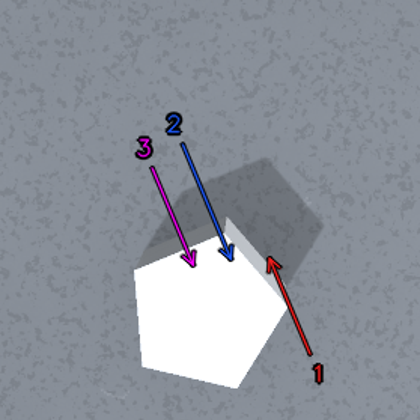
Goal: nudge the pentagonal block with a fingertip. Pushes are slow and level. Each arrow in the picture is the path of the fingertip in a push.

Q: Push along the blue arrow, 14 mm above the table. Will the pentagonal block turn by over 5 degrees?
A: Yes

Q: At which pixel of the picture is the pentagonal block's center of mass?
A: (207, 301)

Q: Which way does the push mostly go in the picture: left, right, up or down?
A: down

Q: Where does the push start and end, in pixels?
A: From (182, 144) to (230, 258)
